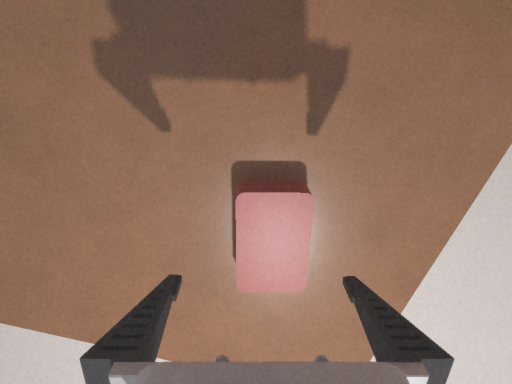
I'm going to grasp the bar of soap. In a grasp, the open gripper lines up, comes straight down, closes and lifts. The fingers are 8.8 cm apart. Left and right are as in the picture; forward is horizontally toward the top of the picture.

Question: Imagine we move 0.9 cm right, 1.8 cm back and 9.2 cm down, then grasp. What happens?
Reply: It's held firmly, and lifts cleanly.

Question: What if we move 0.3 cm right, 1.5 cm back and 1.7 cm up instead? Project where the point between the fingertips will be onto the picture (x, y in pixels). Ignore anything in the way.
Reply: [269, 322]

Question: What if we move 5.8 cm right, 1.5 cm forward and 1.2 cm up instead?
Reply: [380, 265]
